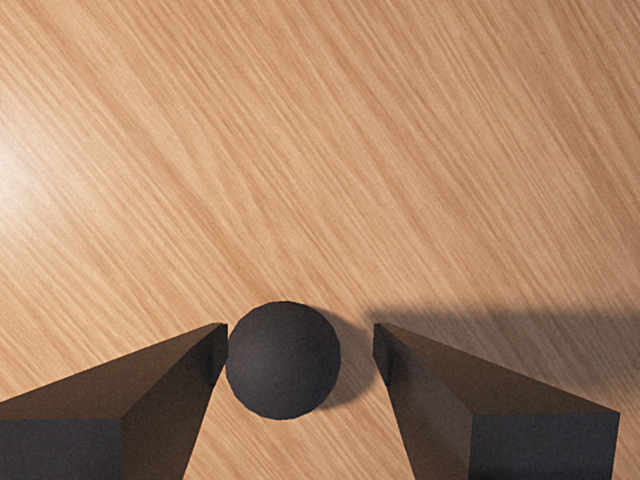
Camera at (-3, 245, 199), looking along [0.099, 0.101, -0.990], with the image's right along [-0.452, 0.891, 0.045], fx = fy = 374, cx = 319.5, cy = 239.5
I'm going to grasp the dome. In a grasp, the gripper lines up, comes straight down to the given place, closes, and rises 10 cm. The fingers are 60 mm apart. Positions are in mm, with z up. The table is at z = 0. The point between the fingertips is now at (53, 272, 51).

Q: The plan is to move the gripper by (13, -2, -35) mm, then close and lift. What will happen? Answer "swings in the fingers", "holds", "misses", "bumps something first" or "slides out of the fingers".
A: slides out of the fingers

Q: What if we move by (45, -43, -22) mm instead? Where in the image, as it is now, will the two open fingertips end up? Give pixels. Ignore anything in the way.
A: (113, 364) and (241, 363)
